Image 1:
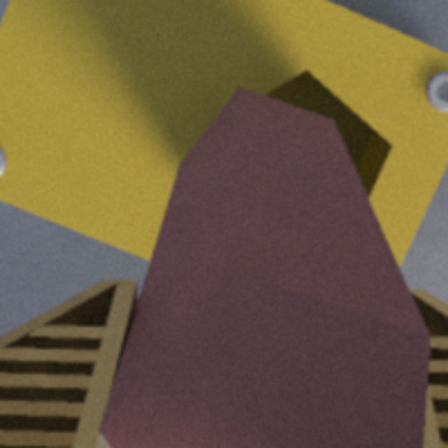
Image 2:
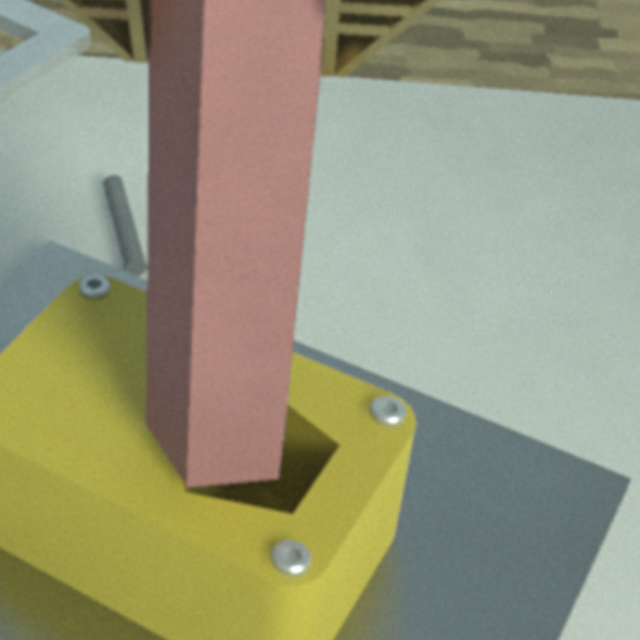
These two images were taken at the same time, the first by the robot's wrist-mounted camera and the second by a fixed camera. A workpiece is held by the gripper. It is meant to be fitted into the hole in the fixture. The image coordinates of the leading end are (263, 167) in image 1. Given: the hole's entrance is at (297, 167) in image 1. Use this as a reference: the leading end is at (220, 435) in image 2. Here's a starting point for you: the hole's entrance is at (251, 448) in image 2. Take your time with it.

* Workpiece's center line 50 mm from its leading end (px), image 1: (267, 241)
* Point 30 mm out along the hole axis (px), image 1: (306, 202)
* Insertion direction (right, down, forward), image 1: [-0.03, -0.23, 0.97]
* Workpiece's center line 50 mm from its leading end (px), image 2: (233, 218)
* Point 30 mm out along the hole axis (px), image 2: (261, 324)
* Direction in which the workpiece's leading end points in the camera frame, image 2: [0.05, 0.78, 0.62]
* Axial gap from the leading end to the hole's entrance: 2.1 mm
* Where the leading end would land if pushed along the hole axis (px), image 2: (220, 443)
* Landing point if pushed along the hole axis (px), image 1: (263, 165)

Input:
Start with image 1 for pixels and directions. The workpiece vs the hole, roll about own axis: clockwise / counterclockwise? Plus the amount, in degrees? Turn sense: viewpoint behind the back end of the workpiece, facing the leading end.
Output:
Counterclockwise, 21°

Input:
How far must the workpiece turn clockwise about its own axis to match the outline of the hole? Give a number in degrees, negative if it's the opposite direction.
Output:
21

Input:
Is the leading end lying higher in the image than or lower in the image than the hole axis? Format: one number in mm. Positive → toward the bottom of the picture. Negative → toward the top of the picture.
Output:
-0.4

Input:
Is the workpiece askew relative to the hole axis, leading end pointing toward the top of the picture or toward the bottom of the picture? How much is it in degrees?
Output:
Up, 1°

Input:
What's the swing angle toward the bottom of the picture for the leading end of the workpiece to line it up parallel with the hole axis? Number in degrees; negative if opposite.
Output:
1

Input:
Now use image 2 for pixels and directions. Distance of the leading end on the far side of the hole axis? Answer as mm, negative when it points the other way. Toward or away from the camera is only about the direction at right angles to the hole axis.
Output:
0.6
